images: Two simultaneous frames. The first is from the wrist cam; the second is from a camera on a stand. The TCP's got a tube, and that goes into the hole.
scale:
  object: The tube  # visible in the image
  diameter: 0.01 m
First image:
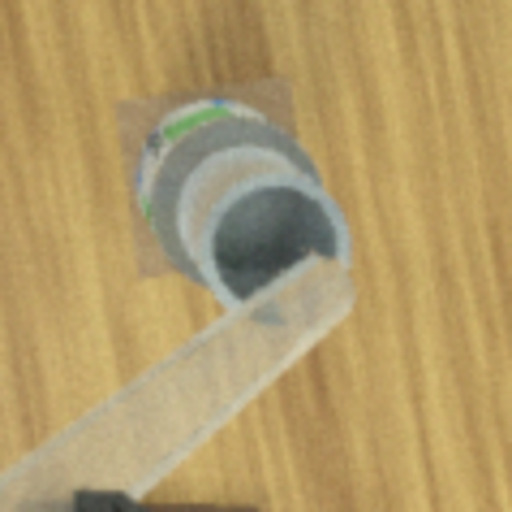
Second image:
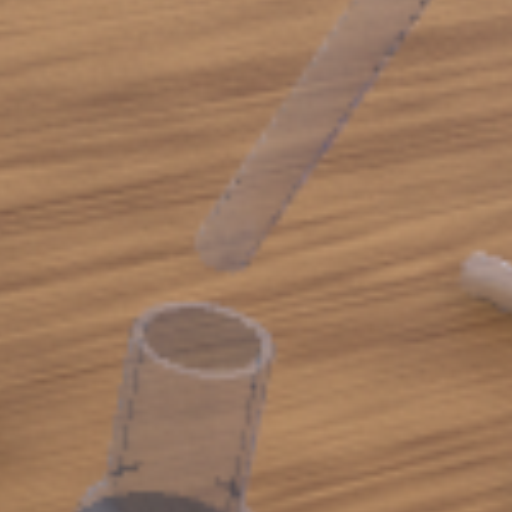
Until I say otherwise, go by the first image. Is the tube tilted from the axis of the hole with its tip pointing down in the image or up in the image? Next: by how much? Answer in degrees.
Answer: Up, 1.4°

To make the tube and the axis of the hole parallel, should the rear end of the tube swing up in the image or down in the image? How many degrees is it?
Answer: Up, 1.4°

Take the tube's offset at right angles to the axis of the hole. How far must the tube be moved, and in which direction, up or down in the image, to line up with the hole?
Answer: 2.9 mm up

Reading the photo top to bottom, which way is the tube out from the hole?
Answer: Toward the bottom
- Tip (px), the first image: [321, 289]
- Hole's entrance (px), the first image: [275, 249]
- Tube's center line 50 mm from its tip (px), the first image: [202, 383]
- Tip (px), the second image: [223, 246]
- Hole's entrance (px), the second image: [203, 339]
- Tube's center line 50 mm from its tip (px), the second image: [336, 80]
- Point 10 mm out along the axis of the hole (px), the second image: [212, 288]
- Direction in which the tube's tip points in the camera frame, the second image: [-0.43, 0.54, 0.73]
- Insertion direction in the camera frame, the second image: [-0.21, 0.87, 0.45]
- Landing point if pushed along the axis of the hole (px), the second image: [208, 324]
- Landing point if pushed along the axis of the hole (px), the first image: [302, 267]
